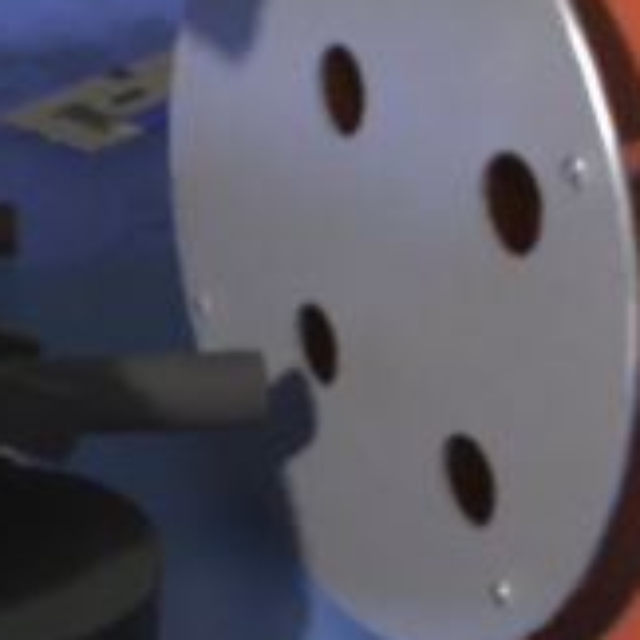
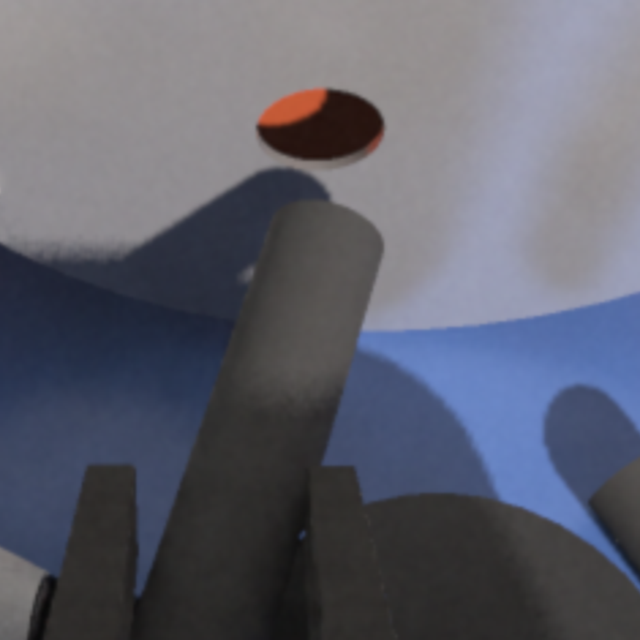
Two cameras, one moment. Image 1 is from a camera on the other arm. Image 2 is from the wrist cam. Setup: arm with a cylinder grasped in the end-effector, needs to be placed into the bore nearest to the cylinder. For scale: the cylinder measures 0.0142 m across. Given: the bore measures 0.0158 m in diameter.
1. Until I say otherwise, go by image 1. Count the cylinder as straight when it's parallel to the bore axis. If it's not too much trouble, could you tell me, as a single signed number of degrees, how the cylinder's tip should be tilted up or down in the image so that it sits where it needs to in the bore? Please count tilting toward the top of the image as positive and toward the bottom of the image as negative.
+10°
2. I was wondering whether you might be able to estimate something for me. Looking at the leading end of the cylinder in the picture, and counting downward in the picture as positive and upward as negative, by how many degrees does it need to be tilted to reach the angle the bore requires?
-10°
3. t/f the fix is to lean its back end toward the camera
true
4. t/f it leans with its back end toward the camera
false
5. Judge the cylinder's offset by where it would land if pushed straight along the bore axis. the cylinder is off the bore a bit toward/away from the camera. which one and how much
away, 2.4 mm
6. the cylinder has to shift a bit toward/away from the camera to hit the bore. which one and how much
toward, 2.4 mm
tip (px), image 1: (259, 388)
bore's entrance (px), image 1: (315, 345)
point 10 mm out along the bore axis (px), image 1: (266, 356)
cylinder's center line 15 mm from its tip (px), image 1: (177, 392)
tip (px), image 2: (327, 237)
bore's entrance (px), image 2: (320, 131)
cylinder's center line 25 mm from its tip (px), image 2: (272, 409)
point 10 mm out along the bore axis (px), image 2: (322, 197)
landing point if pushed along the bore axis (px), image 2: (324, 161)
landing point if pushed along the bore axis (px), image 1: (315, 376)
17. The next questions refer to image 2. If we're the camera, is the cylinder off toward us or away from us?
away from us
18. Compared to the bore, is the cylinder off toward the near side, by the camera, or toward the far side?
Toward the far side, 6.0 mm.
